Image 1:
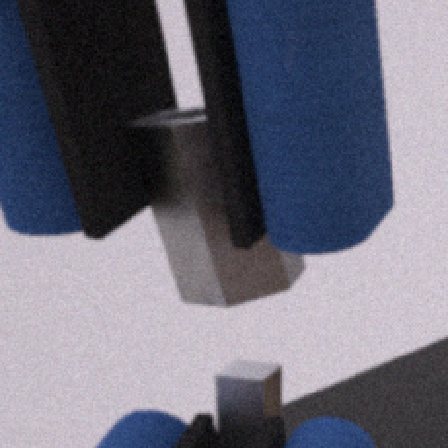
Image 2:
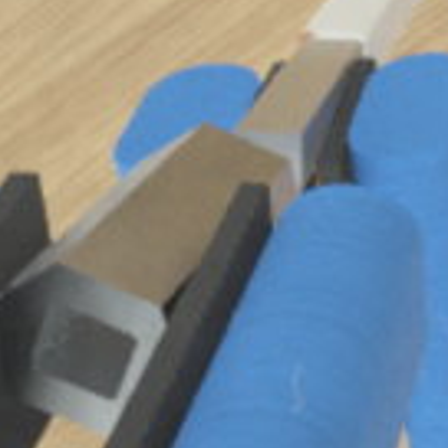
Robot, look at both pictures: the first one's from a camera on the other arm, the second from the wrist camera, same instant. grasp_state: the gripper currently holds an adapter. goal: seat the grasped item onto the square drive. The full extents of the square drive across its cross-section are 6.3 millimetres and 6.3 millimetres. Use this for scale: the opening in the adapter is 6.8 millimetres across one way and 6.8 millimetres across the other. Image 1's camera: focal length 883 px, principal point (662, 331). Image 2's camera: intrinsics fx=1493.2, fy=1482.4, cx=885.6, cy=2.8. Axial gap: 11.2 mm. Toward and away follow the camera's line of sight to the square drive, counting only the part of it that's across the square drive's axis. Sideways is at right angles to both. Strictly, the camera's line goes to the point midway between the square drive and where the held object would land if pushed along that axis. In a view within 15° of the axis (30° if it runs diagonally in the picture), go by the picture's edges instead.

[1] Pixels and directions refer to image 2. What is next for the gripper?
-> Tilt the adapter's rear end 11° to the right and 7° toward the top of the picture, pivoting on its leading end. Twist it 22° anticlockwise, as seen from its rear end. Shift the adapter 1 mm toward the bottom of the picture. Then push it straight on.
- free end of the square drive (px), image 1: (249, 369)
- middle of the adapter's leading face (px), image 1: (246, 286)
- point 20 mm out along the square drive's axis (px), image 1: (245, 222)
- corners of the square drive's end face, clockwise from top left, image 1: (213, 374), (237, 359), (283, 364), (262, 380)
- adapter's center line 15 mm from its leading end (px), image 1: (213, 174)
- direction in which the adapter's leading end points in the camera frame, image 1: [0.08, 0.91, 0.41]
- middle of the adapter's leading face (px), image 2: (226, 198)
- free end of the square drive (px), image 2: (266, 163)
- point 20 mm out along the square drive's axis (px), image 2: (204, 253)
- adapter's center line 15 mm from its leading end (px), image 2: (137, 294)
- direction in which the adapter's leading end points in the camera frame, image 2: [0.06, -0.38, 0.92]
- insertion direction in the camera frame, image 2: [-0.14, -0.27, 0.95]
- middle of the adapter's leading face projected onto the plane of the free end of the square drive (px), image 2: (259, 151)
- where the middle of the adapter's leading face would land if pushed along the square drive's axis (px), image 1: (248, 366)

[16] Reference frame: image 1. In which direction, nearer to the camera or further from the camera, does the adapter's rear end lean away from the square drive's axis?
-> nearer

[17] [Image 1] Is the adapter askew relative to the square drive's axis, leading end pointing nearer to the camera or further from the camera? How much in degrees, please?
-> further, 2°
